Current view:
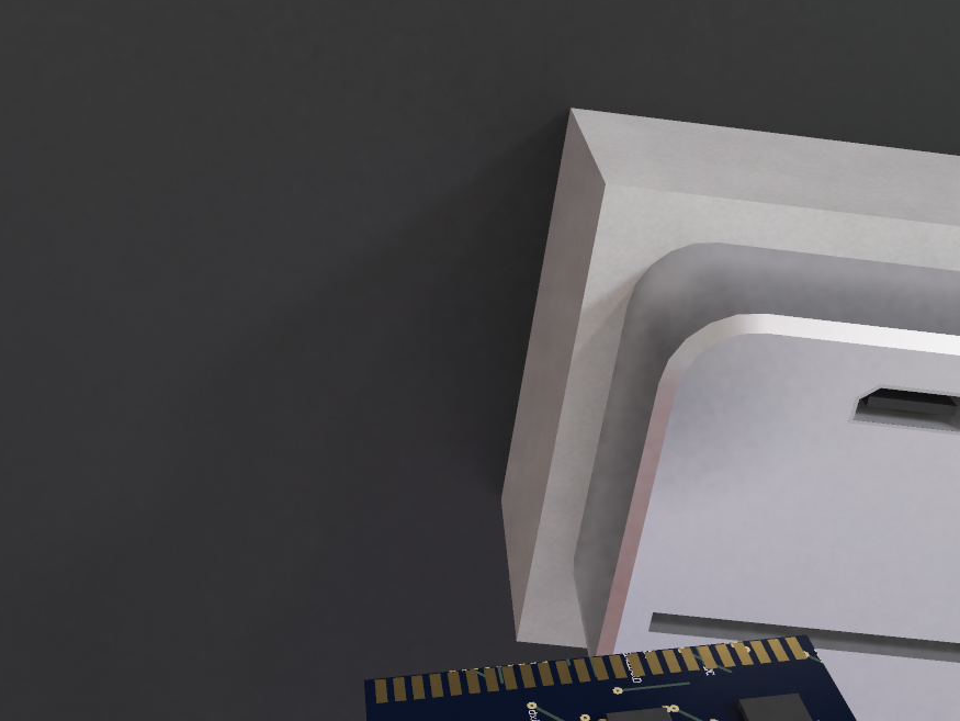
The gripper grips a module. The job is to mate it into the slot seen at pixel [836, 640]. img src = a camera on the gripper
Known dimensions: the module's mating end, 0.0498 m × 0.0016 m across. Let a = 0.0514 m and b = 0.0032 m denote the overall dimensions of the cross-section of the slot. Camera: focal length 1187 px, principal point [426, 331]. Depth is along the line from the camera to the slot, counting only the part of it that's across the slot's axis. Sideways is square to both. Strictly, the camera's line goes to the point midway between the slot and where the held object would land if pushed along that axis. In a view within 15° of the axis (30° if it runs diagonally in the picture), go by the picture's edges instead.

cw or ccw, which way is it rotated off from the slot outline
ccw

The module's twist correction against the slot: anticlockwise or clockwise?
The twist correction is clockwise.

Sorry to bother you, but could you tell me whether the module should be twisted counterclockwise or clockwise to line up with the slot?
Clockwise

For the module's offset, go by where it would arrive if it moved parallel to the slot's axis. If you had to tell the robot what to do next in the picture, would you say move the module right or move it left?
I'd say move it right.

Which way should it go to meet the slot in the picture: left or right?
Right

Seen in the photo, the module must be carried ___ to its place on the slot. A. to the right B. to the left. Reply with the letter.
A

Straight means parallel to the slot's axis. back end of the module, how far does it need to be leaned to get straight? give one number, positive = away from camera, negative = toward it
-2°

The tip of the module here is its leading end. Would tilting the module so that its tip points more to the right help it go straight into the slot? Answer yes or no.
yes

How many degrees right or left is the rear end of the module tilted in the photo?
5° right.

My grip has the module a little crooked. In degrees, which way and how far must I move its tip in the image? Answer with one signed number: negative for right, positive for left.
-5°

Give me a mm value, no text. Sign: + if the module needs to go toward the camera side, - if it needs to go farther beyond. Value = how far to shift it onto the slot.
-28.9
